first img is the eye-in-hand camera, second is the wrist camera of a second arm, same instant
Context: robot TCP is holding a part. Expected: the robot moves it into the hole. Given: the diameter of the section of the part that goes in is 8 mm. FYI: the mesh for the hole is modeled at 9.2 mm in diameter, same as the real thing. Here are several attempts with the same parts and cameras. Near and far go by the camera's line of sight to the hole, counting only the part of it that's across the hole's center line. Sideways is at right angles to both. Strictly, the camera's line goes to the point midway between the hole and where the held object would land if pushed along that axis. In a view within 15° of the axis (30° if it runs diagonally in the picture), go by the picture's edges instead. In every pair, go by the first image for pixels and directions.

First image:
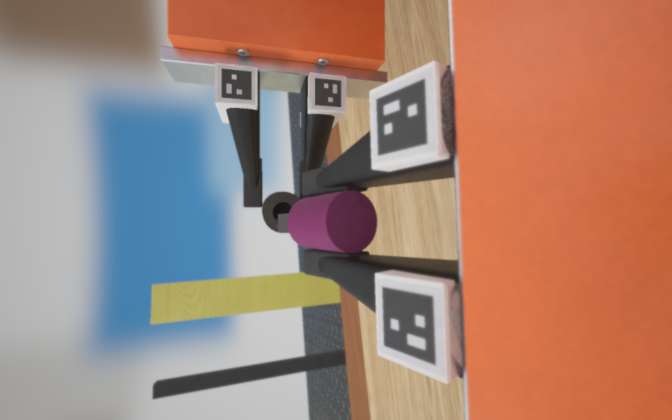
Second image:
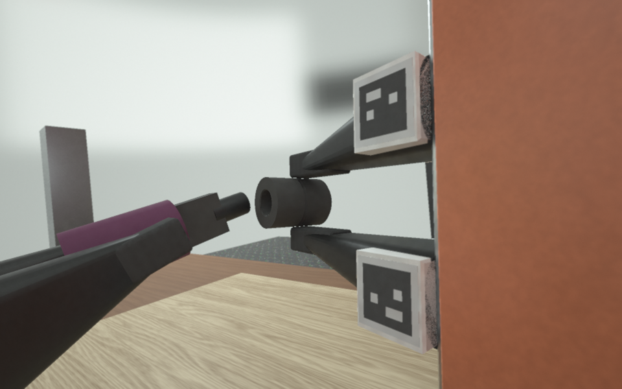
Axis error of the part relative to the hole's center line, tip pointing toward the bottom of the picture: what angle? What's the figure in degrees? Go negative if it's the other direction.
5.3
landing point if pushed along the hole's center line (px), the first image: (283, 222)

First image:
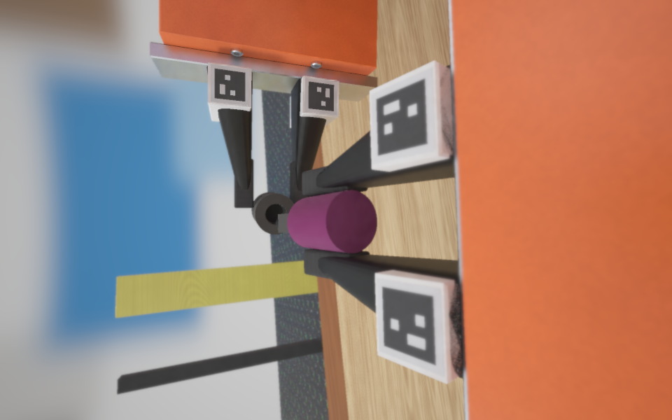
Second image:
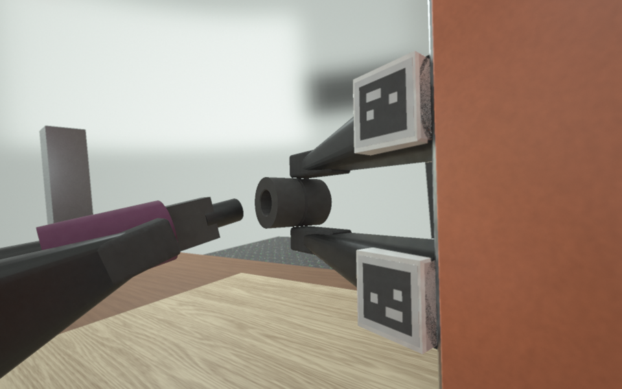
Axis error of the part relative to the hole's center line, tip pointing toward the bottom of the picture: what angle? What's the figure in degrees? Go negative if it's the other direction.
7.0
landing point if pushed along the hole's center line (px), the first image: (280, 220)

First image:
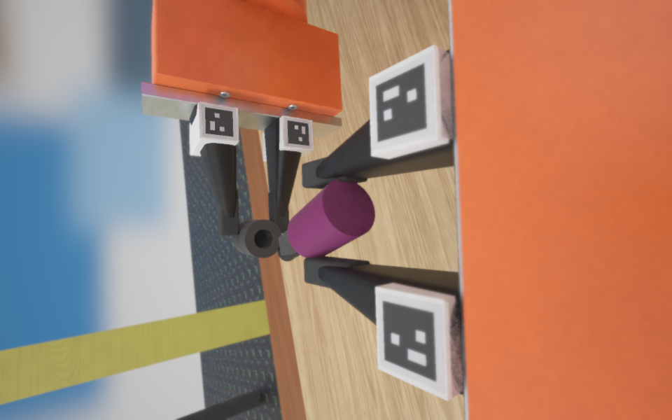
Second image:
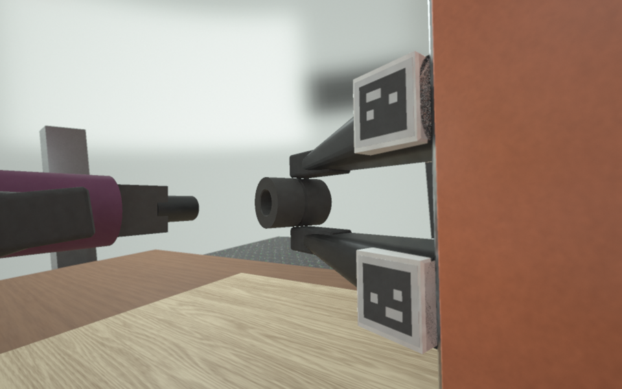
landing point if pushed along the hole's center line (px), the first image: (267, 248)

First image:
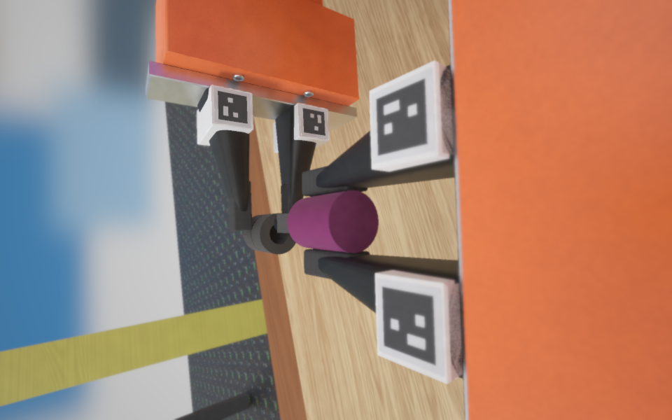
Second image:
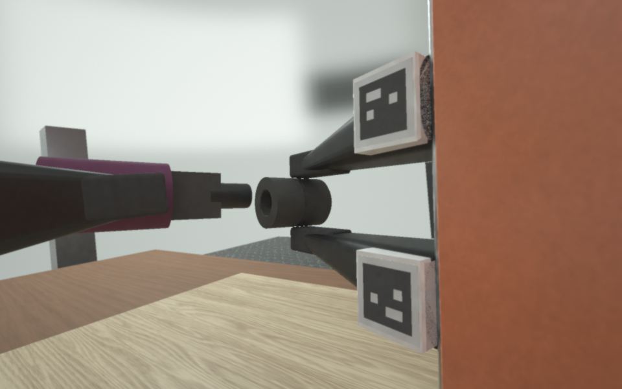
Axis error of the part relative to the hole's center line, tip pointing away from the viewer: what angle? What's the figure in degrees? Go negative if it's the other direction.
0.0
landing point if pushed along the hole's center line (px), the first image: (274, 223)

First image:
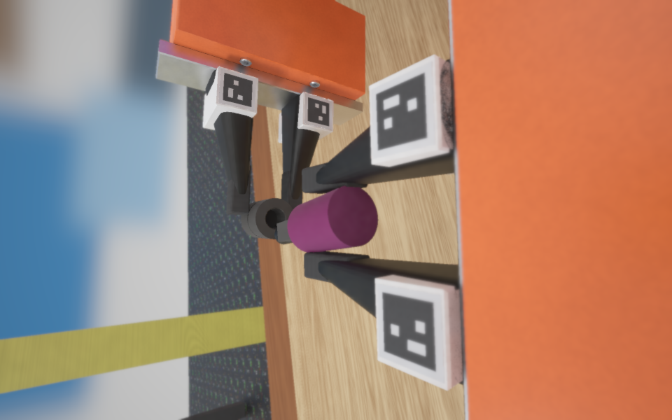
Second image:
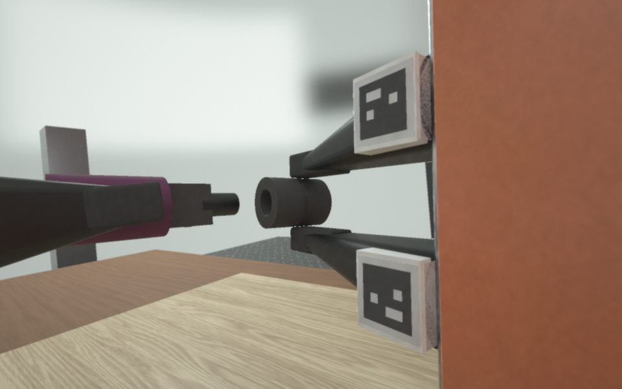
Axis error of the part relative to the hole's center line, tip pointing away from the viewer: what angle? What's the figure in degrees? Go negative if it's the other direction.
-1.4
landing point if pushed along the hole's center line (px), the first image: (275, 234)

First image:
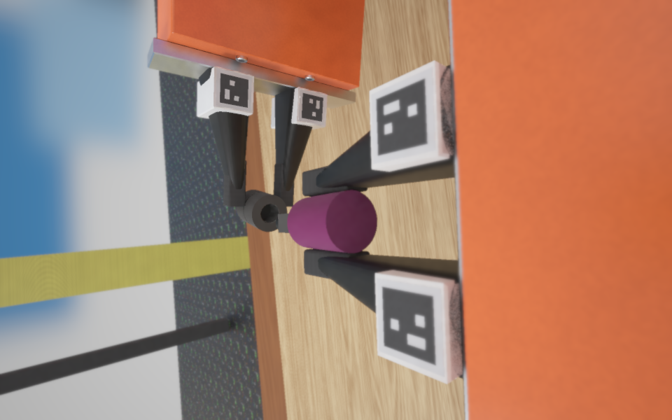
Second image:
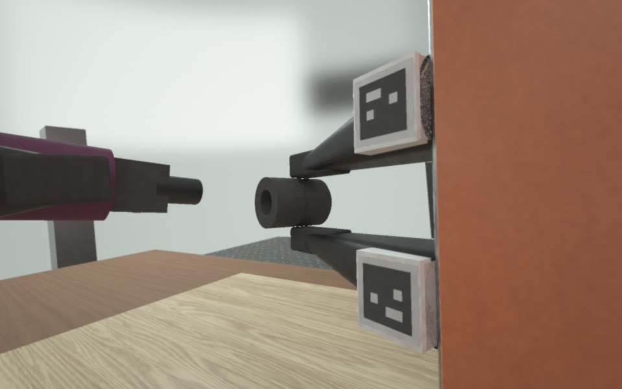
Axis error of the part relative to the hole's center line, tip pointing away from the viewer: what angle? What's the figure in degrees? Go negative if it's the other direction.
7.9
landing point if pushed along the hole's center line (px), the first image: (262, 213)
